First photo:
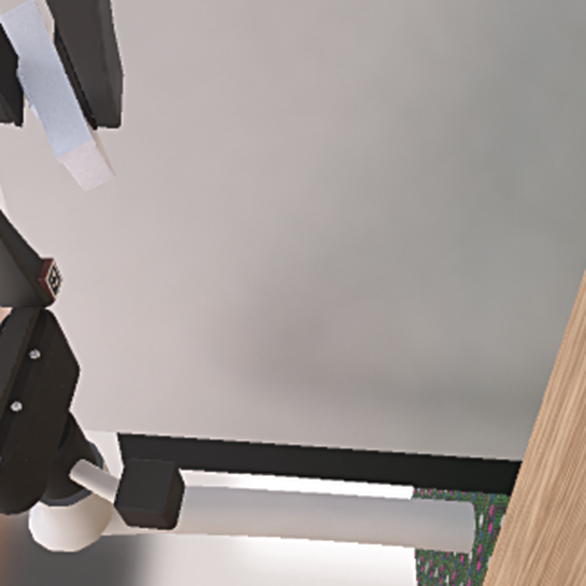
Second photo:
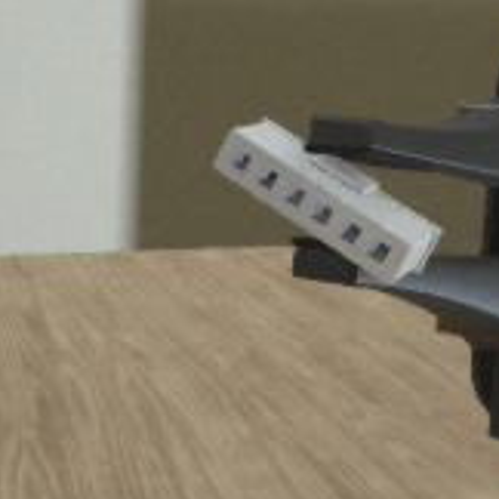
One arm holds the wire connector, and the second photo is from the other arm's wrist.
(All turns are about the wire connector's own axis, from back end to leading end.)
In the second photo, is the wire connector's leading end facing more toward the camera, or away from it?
Toward

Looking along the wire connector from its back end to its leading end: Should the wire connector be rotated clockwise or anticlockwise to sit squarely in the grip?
Clockwise

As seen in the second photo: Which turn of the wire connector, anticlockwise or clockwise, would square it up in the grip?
Anticlockwise
